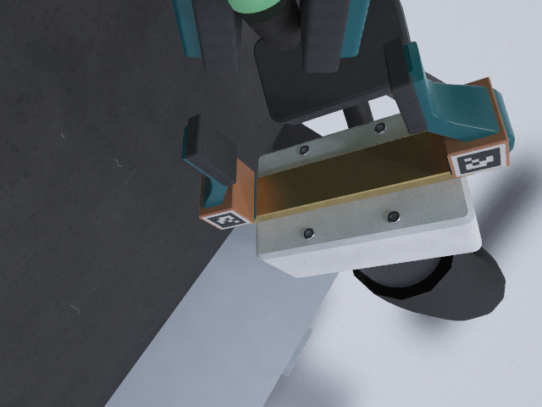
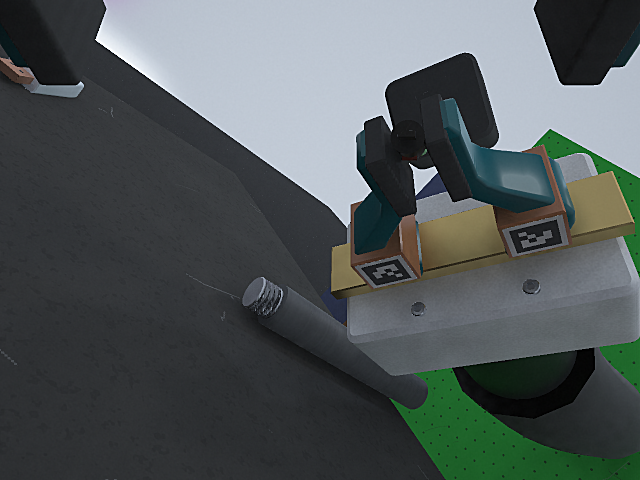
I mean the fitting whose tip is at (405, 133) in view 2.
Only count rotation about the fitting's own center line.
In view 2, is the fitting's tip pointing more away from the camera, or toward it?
Toward

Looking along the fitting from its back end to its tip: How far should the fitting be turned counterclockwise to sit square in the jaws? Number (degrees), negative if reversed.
-18

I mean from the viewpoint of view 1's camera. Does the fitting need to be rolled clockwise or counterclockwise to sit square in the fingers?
Clockwise

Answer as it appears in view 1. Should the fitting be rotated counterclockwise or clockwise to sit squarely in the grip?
Clockwise
